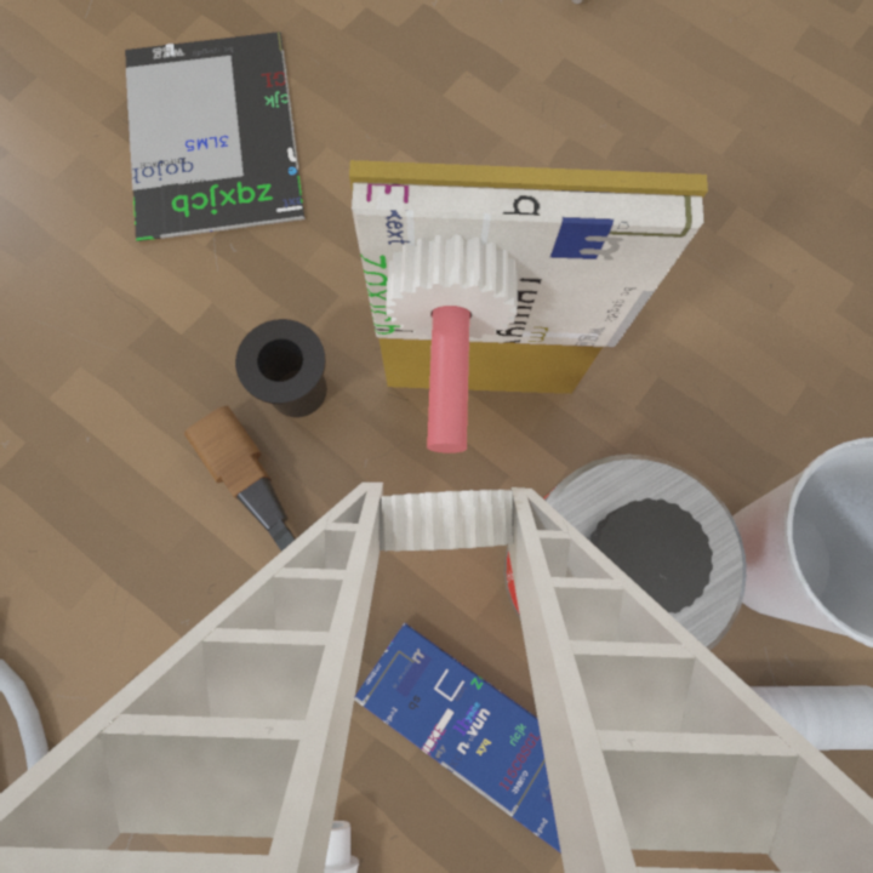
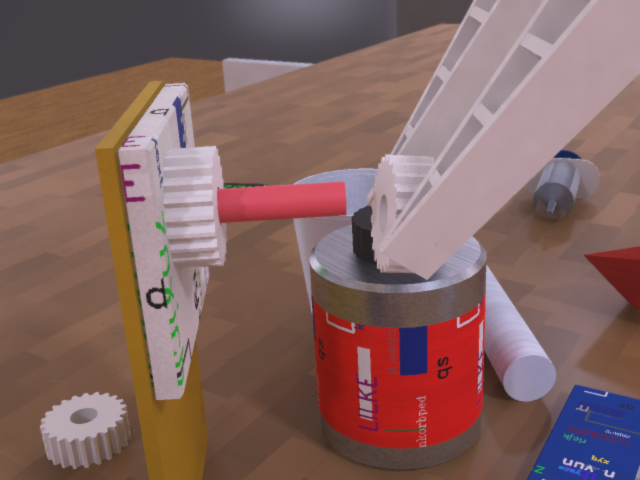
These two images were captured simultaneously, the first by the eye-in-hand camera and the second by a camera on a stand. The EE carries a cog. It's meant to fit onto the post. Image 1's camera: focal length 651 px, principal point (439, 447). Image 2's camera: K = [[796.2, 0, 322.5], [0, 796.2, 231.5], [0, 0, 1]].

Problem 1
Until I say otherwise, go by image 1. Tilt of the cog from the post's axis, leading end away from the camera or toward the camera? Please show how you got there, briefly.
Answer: If it were straight, the cog would be seen about 80° from end-on
It's seen about 88° from end-on
Its tail end leans 88 - 80 = 8° away from the camera, so its leading end points toward the camera
Answer: toward
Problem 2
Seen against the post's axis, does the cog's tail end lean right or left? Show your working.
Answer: Leading end at (444, 494)
10 mm back along its center line: (447, 537)
If it were straight, that would be at (443, 537)
The difference has a component of 3.7 px right
At about 4.31 px/mm, that's 3.7 / 4.31 = 0.9 mm
Its tail end leans asin(0.9 / 10) = 5° that way, so its leading end points left
Answer: right
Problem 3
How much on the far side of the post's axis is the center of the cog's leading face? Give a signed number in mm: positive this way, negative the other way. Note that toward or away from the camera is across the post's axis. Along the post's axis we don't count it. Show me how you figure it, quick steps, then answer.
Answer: Image 1: leading end at (444, 494), post at (446, 448)
Image 2: leading end at (383, 213), post at (345, 198)
Let g be the gap along the axis, d the offset away from image 1's camera, and s the offset to the right in image 1
s ≈ -0.1 mm
In image 1 it looks 10.9 mm out along the axis: 0.97 g + 0.24 d = 10.9
In image 2 it looks 4.8 mm across the axis (down is positive): 0.93 d - 0.36 s = 4.8
Solving: g = 10.0 mm, d = 5.1 mm
Answer: 5.1
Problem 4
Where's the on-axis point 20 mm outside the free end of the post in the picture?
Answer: (444, 535)
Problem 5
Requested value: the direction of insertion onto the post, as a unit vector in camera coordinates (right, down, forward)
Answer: [0.03, -0.97, 0.24]
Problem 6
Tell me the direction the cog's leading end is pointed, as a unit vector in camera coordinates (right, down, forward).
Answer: [-0.05, -0.99, 0.11]
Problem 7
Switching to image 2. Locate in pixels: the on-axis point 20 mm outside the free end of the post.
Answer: (420, 193)
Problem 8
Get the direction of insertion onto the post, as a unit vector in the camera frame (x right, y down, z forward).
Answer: [-1.00, 0.06, -0.02]
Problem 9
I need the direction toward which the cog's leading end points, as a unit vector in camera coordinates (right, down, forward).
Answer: [-0.99, -0.03, -0.15]
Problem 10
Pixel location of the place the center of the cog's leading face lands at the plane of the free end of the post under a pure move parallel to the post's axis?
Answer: (346, 216)
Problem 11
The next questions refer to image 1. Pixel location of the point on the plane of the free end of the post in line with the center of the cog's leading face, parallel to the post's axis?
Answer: (446, 453)
